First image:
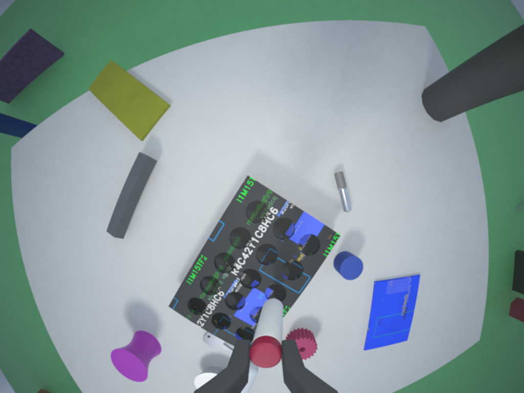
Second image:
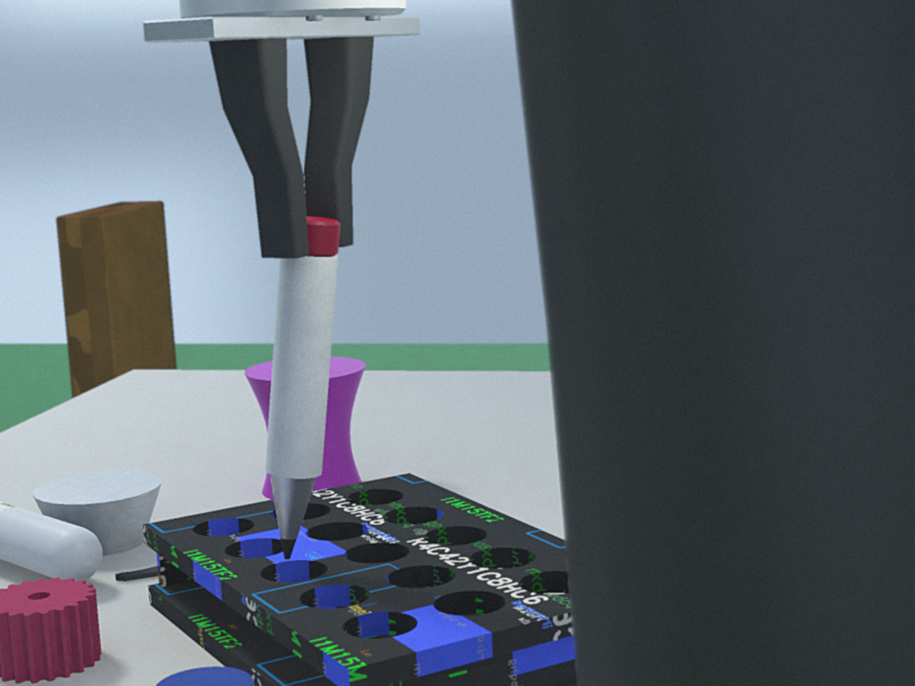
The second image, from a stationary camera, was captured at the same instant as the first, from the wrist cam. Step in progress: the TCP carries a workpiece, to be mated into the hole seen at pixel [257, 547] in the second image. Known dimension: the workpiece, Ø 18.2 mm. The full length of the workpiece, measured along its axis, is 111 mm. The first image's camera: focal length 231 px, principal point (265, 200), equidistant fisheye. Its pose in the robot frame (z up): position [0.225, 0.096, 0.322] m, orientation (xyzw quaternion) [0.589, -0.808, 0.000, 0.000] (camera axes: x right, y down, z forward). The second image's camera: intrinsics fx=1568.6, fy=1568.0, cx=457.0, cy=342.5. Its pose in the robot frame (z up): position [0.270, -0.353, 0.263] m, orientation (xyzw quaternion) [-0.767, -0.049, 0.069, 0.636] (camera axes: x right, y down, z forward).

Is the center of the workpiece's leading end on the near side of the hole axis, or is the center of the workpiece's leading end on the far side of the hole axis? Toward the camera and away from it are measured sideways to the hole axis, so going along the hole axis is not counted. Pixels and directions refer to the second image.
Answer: Near side

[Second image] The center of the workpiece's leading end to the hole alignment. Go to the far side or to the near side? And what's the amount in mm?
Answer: Far side, 24.8 mm

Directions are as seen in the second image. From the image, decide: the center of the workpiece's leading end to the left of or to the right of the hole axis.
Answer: Right

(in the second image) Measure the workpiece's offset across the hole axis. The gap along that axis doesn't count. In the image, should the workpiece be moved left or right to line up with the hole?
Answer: Left

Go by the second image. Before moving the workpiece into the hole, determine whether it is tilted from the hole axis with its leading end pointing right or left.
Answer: Left

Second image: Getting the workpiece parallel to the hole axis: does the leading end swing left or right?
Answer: Right

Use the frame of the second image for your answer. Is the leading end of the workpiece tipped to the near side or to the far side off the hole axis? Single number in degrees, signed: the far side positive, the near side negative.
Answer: 0
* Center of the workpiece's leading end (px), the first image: (274, 298)
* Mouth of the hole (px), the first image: (260, 315)
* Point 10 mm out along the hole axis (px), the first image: (259, 319)
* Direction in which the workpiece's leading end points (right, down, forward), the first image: [0.08, 0.10, 0.99]
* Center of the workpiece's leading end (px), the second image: (287, 558)
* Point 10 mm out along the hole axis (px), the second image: (255, 519)
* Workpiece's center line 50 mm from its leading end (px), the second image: (298, 408)
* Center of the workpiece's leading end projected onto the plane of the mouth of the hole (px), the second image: (287, 568)
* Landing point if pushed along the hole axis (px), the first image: (274, 296)
